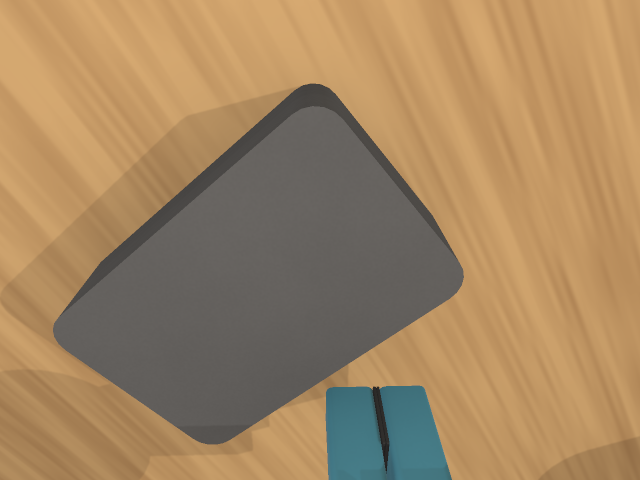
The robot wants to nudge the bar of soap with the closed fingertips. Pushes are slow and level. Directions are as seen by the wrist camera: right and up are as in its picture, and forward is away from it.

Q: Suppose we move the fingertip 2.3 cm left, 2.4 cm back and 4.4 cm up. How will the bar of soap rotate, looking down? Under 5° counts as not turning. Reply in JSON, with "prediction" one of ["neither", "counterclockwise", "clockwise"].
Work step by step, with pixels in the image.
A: The push goes from [374, 404] to [296, 264].
In the image, it goes mostly up.
The center of mass is at [259, 278]. Projected to the push's height, it's at [257, 291].
The push's line passes right of the center of mass.
Pushing up, right of the center of mass, turns it counterclockwise.
Answer: {"prediction": "counterclockwise"}
